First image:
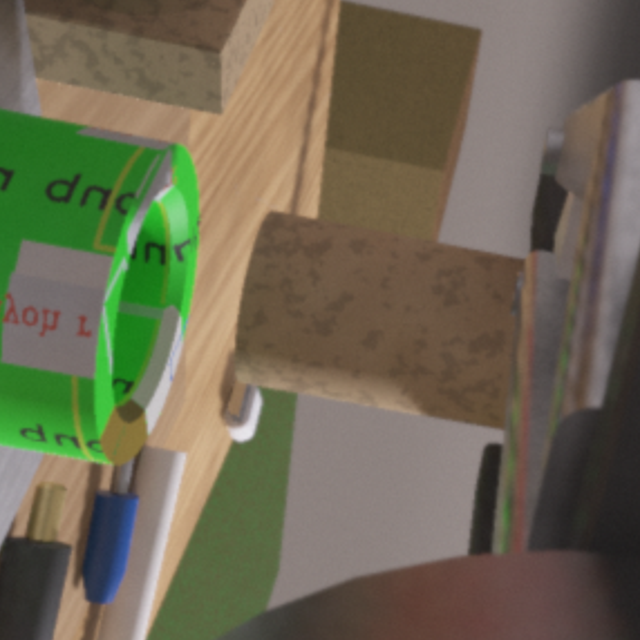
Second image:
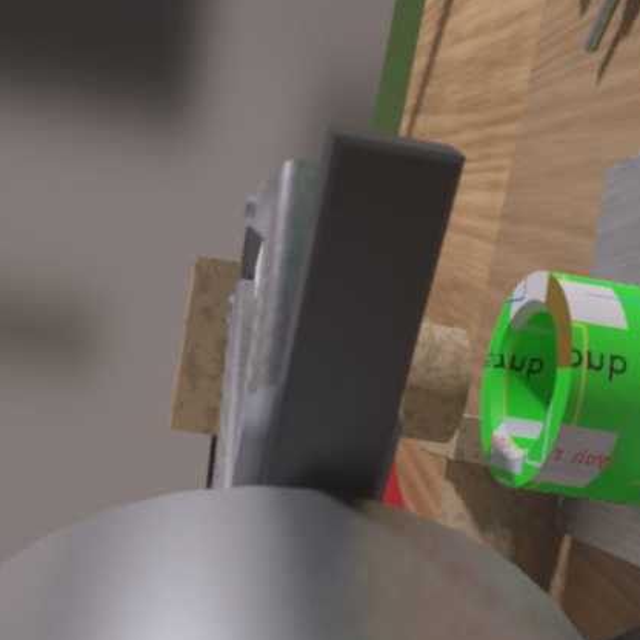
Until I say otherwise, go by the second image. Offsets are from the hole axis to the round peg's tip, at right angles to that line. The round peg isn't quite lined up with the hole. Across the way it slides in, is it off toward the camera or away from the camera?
away
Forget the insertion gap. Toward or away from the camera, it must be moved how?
Toward the camera
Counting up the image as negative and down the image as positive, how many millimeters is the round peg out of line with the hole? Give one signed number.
+3.8 mm
